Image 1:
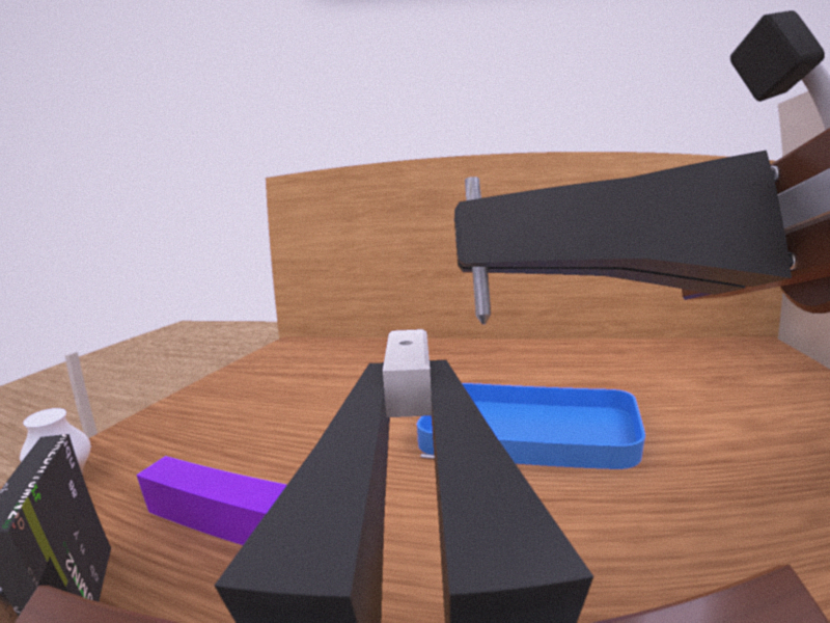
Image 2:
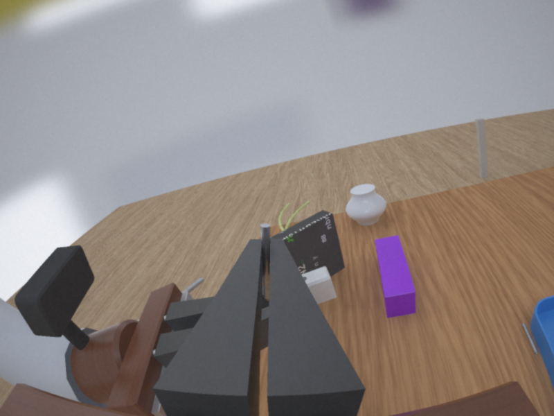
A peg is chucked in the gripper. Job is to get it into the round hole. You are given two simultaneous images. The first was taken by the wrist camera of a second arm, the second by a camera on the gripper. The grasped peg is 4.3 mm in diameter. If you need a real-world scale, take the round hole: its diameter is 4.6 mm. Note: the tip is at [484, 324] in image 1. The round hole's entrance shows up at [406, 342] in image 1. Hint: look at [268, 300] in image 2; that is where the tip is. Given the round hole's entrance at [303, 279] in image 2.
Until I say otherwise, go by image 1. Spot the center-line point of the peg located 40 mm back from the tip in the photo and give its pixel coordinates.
[472, 184]
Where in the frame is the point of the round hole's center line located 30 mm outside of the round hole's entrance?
[400, 248]
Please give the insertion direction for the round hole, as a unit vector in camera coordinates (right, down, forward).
[0.05, 0.97, 0.25]
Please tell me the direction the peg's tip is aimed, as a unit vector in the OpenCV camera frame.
[0.06, 1.00, -0.08]
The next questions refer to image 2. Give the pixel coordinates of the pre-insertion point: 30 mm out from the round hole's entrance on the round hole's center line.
[286, 236]
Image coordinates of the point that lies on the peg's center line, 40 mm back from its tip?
[265, 228]
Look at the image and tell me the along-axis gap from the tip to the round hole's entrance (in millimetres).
10.5 mm
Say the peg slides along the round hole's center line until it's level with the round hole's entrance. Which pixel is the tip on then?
[275, 314]
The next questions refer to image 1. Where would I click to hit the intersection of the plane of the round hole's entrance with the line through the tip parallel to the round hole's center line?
[484, 360]
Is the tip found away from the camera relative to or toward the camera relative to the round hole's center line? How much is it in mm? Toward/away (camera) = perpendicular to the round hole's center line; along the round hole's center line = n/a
toward, 18.0 mm
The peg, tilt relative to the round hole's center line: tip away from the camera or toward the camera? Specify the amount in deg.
toward, 19°
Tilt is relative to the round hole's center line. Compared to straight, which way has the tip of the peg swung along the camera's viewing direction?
Toward the camera
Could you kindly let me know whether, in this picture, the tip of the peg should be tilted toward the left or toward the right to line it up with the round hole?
The tip should be tilted toward the left.
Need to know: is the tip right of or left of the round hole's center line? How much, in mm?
right, 23.1 mm
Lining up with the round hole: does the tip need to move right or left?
left
